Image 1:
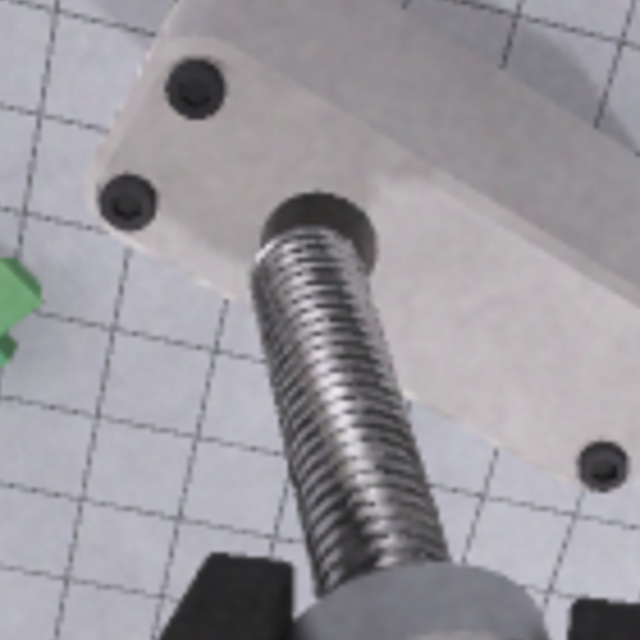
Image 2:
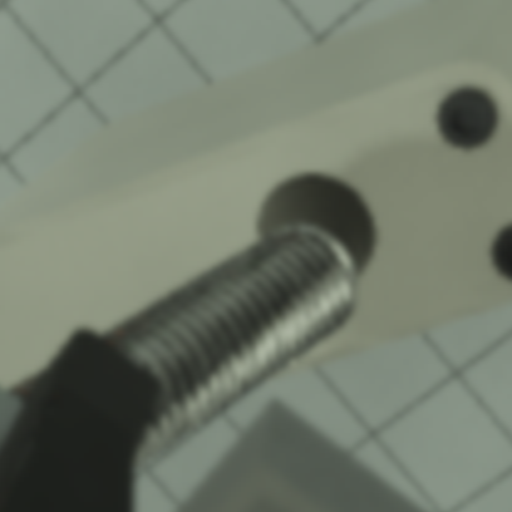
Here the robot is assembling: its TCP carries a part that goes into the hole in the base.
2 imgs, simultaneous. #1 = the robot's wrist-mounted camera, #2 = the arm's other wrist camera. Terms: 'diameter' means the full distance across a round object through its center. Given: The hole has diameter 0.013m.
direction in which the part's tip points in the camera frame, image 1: [-0.26, -0.61, 0.75]
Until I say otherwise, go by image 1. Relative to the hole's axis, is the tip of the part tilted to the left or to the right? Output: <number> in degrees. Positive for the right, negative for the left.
-14.2
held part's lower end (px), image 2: x=310, y=278
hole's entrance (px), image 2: x=316, y=232
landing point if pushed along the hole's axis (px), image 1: x=312, y=226
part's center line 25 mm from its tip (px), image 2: x=166, y=370
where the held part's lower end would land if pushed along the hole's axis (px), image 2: x=338, y=241
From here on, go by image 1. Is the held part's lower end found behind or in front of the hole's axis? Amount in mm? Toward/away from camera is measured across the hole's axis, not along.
in front, 2.3 mm
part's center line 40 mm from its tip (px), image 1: x=377, y=552
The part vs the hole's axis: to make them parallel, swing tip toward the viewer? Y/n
no
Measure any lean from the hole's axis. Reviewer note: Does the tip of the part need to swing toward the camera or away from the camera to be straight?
The tip needs to swing 10.5° away from the camera.
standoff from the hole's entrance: 11.9 mm
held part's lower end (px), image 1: x=305, y=271
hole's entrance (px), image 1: x=319, y=247
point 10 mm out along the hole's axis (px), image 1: x=313, y=285
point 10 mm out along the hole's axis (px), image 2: x=291, y=262
